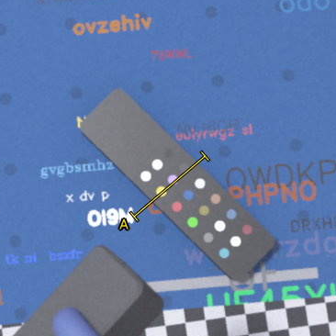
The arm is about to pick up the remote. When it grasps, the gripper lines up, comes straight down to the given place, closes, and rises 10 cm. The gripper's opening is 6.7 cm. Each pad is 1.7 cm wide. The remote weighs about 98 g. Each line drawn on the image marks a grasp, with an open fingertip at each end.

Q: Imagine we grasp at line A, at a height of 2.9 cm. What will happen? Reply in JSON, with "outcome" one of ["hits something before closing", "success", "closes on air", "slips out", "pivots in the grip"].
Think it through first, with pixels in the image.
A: Open fingertips: [134, 216] and [205, 156]
Way in: clear.
Between the pads: nothing. They close 1.2 cm short of it.
Answer: {"outcome": "closes on air"}
